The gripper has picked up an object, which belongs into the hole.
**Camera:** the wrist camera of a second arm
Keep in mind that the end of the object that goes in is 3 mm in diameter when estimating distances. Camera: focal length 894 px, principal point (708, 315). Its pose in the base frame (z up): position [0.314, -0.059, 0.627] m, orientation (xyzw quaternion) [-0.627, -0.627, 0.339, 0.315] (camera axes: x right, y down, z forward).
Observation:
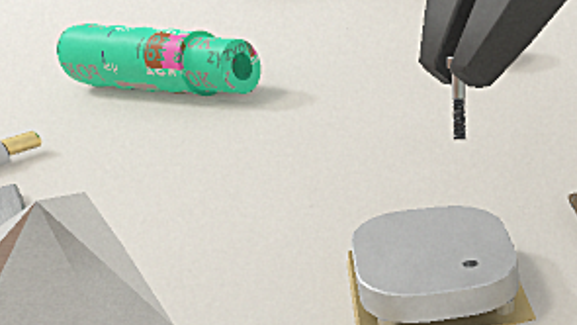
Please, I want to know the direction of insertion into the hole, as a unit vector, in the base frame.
[0.04, -0.10, -0.99]
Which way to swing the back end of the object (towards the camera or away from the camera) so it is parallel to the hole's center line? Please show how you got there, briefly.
If it were straight, the object would be seen about 68° from end-on
It's seen about 84° from end-on
Its back end leans 84 - 68 = 16° away from the camera, so its tip points towards the camera
=> towards
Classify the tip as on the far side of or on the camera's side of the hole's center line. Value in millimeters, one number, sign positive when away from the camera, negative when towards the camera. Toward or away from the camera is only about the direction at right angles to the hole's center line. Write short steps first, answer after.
Tip at (459, 139), hole at (470, 263)
Gap along the axis ≈ 30.0 mm
Pushed straight in, it lands at (470, 258)
Its miss has a component of 5.7 px away from the camera
Scale that way ≈ 2.05 px/mm
Offset = 5.7 / 2.05 = 2.8 mm
=> 2.8
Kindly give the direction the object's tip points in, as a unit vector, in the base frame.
[0.31, -0.08, -0.95]
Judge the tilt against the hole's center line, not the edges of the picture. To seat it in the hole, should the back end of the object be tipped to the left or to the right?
left
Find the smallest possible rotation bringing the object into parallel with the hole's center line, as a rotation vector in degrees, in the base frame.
[0, 16, -2]
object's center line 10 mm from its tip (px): (458, 93)
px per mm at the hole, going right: 4.4
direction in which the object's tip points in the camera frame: [-0.06, 0.96, 0.29]
